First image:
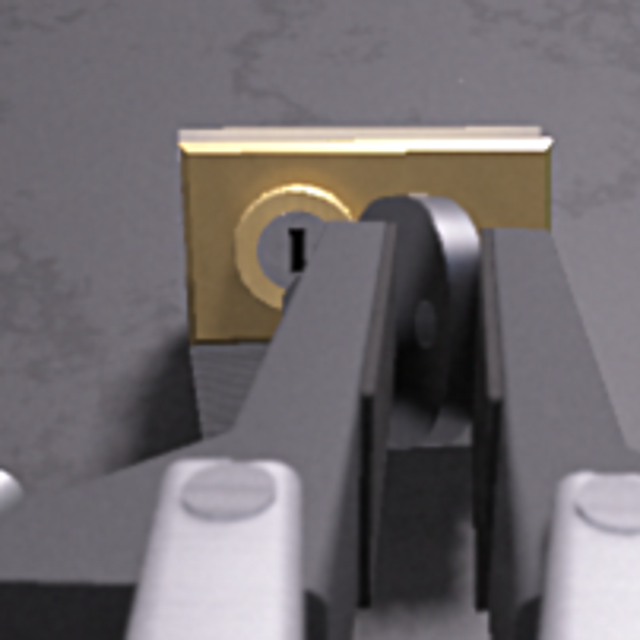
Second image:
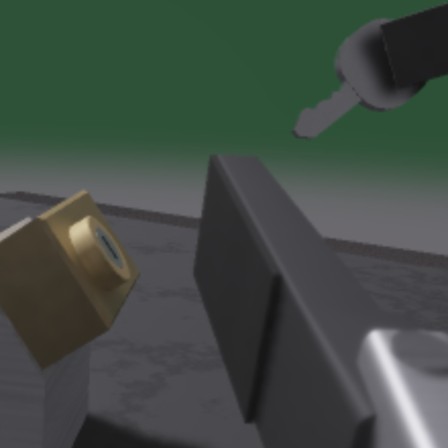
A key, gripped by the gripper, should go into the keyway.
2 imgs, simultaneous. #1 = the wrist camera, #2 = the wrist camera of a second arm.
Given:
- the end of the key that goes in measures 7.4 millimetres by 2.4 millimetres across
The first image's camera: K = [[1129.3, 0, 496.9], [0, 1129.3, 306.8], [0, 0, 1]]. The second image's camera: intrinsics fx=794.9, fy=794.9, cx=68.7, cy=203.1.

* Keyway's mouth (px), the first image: [297, 251]
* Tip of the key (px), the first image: [292, 305]
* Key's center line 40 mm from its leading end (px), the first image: [456, 325]
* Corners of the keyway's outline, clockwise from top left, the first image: [288, 228], [305, 228], [306, 274], [290, 274]
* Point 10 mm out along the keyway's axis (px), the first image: [297, 257]
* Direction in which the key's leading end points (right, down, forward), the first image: [-0.51, -0.05, 0.86]
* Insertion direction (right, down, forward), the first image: [-0.16, -0.14, 0.98]
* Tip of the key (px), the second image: [295, 134]
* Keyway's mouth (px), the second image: [109, 247]
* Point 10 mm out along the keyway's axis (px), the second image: [139, 228]
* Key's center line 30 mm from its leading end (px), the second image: [380, 66]
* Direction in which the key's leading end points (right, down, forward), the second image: [-0.79, 0.60, -0.12]
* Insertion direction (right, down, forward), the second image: [-0.81, 0.53, 0.24]
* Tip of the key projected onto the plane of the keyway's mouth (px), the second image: [110, 249]
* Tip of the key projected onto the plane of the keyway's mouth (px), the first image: [298, 254]
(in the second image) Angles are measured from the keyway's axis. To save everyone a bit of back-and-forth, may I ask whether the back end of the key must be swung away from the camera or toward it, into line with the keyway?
Toward
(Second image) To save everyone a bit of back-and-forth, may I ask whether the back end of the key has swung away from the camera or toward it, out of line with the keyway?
Away
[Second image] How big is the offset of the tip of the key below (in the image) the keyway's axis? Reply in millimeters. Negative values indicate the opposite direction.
1
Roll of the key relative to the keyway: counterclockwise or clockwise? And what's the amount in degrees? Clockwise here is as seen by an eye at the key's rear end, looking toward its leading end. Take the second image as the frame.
Clockwise, 3°
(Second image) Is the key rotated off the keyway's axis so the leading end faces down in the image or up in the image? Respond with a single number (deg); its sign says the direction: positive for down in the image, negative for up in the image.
6
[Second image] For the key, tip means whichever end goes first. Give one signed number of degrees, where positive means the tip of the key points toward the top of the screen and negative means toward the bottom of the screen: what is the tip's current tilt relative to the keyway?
-6
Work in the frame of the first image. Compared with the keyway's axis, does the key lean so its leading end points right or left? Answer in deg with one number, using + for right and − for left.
-21
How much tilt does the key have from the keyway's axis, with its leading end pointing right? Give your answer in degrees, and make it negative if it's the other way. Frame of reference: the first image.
-21
